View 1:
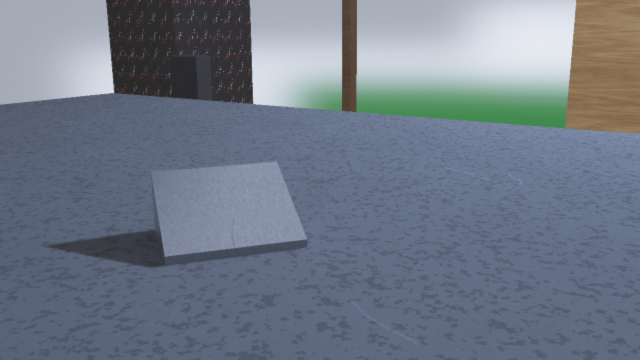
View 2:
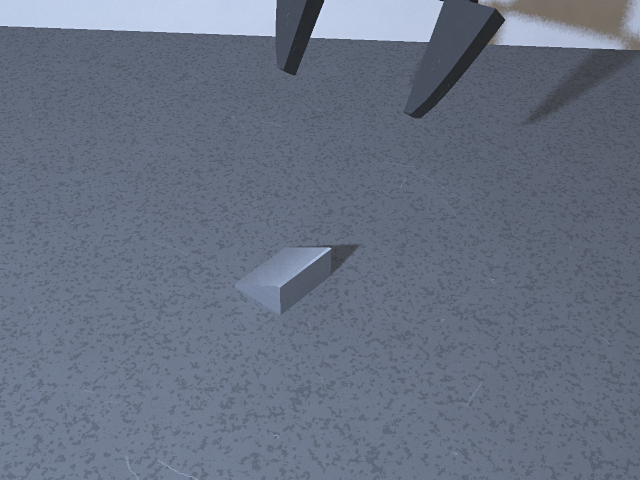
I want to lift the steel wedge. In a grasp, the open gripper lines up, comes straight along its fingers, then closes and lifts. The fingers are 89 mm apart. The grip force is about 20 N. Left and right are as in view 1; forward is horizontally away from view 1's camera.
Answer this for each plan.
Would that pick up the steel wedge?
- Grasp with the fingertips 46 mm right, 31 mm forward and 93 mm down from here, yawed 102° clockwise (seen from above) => Yes.
